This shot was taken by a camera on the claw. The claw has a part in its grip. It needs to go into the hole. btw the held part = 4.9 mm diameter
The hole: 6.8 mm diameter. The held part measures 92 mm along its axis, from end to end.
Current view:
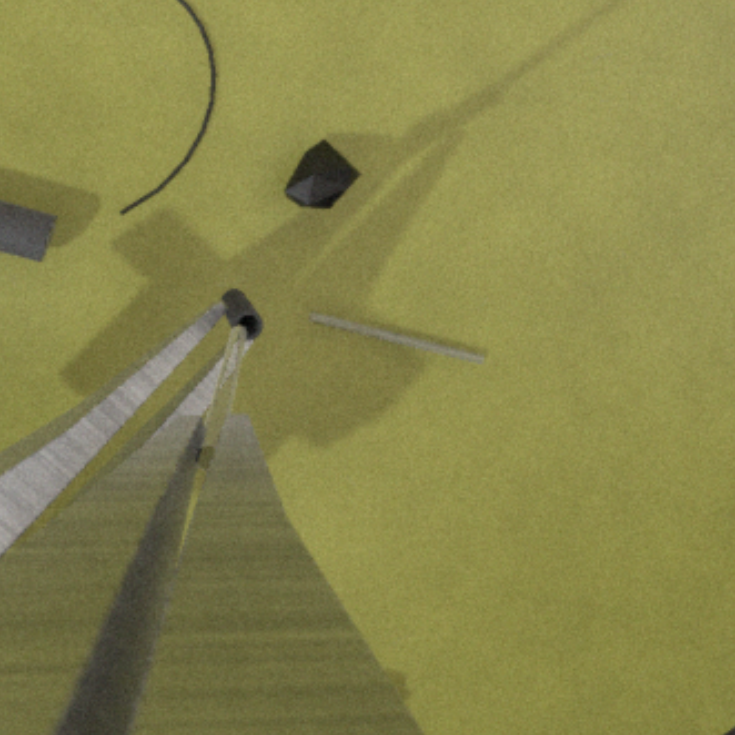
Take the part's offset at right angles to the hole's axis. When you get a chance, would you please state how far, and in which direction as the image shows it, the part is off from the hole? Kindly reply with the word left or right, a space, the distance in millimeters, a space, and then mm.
left 3.9 mm

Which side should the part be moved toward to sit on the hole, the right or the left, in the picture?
right

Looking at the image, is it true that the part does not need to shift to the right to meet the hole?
No

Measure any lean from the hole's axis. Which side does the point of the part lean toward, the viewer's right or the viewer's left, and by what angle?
The viewer's right, 10°

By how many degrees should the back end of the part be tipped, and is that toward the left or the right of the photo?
10°, toward the right.

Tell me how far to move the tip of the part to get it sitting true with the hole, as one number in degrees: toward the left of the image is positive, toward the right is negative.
10°
